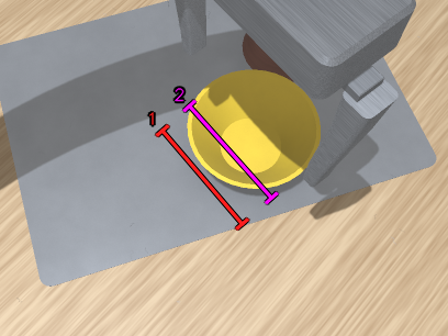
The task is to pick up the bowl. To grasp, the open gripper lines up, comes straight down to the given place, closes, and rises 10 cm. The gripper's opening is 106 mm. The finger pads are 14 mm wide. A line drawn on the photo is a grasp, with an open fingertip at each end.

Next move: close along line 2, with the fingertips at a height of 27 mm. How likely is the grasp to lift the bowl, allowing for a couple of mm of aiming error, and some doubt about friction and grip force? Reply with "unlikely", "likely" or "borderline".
likely
